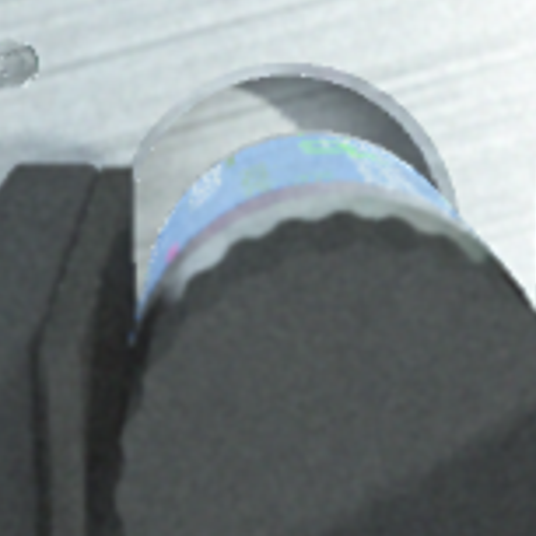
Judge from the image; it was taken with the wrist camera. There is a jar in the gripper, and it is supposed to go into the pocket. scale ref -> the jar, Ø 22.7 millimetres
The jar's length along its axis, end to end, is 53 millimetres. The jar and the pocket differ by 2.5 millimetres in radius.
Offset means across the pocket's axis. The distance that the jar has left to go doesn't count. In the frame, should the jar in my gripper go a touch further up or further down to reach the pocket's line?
up
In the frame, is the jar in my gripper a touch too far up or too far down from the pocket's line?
down
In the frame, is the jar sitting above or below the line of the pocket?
Below
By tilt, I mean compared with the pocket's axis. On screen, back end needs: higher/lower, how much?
Higher, 3.8°
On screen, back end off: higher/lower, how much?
Lower, 3.8°
